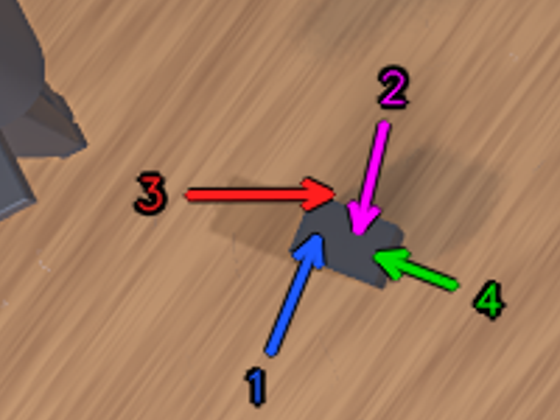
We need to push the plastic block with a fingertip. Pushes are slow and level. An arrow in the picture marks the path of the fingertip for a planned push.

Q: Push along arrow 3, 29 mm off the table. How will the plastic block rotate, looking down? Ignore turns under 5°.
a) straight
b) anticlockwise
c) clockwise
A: c

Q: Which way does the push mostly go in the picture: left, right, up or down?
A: right

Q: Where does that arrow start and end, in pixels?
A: From (190, 195) to (328, 194)
